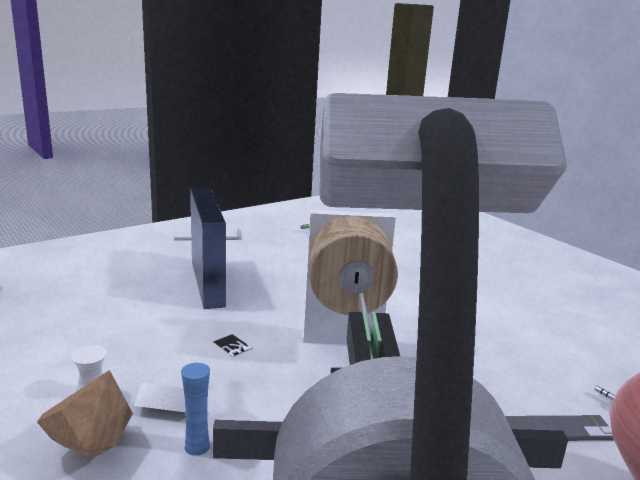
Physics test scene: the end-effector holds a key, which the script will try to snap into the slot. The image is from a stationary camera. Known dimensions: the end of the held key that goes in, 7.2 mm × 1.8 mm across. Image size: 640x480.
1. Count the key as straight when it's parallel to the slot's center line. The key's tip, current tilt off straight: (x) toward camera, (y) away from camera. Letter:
x

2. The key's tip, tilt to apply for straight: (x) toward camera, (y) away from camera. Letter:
y

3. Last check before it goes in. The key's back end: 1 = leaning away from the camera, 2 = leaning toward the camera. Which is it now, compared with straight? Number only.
1
